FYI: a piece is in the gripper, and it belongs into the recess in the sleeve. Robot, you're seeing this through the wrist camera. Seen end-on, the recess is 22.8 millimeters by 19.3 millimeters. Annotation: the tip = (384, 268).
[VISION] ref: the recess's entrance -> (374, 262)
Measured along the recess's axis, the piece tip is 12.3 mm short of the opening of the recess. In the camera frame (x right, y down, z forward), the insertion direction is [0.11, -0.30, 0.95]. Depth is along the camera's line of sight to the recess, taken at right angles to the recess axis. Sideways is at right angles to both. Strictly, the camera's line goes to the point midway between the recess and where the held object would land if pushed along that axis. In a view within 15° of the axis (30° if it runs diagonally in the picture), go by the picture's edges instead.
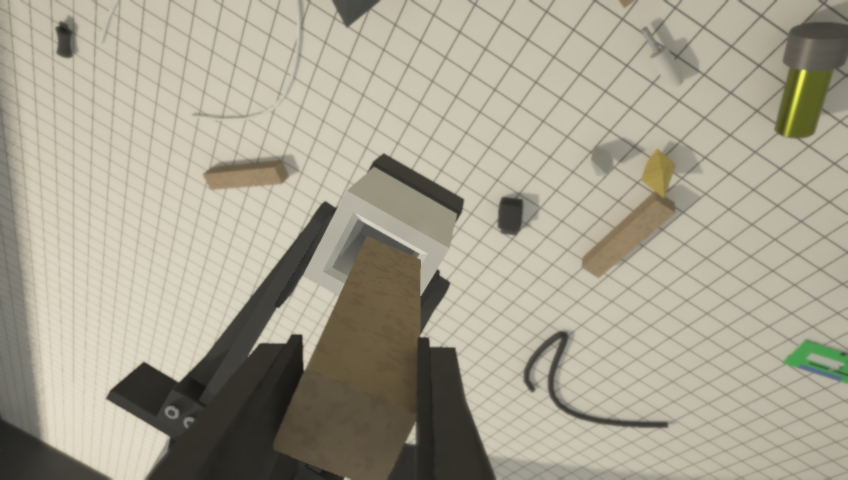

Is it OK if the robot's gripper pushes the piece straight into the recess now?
Not yet. Swing the piece's tail end 4° to the left and 7° further from the camera, pivoting on its tip. Turn it 4° clockwise, as seen from its tail end. Move the piece 3.6 mm to the left and 5.3 mm further from the camera. Then guide it straight in.
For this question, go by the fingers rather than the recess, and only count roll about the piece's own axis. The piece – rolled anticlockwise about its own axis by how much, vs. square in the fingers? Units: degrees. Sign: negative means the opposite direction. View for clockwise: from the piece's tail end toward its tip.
-23
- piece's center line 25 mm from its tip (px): (377, 295)
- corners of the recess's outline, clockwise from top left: (356, 220), (419, 255), (391, 303), (330, 269)
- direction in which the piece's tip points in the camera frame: [0.00, -0.23, 0.97]
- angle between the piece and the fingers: 0°
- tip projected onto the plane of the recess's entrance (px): (391, 254)
